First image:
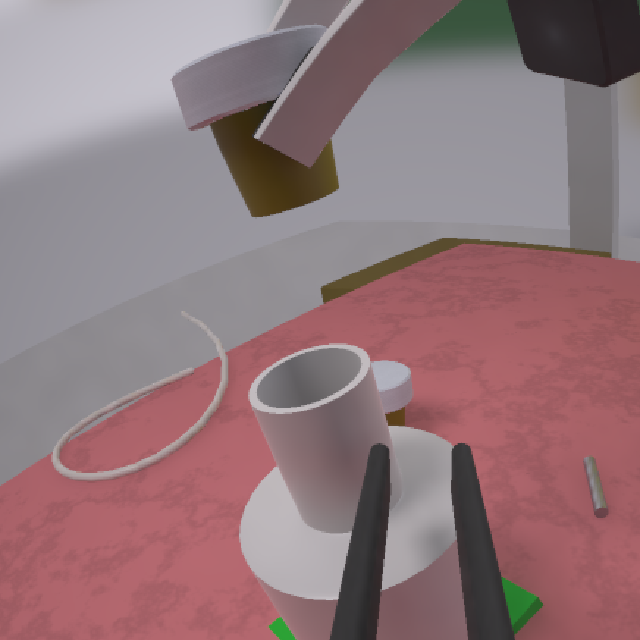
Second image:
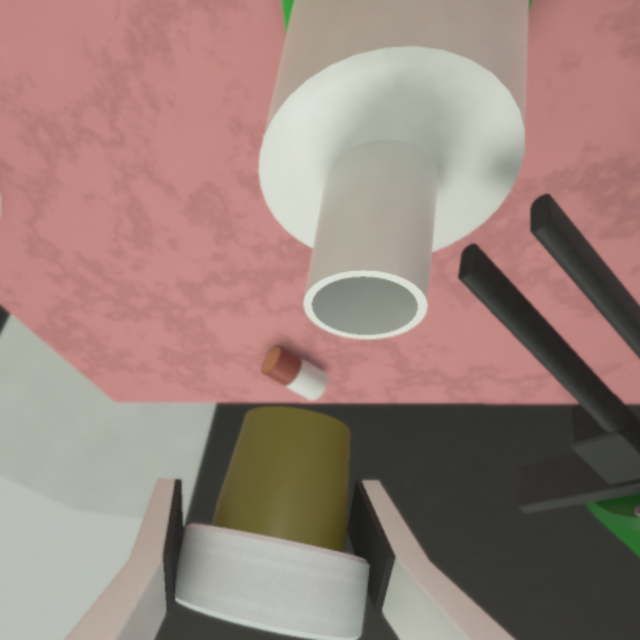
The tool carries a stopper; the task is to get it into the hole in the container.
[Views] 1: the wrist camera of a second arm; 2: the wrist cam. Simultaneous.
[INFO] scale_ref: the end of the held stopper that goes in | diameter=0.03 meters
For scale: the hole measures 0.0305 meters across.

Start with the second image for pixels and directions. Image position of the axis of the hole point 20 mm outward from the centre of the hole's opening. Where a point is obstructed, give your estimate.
(355, 369)
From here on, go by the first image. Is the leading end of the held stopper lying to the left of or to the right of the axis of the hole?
Right
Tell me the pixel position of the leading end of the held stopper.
(295, 200)
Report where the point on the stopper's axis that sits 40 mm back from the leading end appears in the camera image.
(252, 65)
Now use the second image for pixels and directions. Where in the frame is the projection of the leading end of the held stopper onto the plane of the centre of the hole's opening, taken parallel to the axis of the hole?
(322, 269)
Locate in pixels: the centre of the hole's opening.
(363, 308)
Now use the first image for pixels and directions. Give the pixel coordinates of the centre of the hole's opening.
(308, 375)
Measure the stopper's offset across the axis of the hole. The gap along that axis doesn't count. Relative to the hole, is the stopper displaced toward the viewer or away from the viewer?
Away from the viewer
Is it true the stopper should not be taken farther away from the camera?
Yes
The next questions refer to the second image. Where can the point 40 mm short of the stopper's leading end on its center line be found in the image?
(266, 594)
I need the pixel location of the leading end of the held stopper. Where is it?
(297, 424)
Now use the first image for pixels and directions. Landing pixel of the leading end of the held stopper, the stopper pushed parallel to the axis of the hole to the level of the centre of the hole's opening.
(334, 339)
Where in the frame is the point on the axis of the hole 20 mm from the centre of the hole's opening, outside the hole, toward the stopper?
(286, 311)
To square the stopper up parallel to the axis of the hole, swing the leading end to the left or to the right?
Left
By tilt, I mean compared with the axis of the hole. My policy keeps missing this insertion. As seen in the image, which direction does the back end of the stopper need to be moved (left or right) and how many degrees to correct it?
Right, 2 degrees
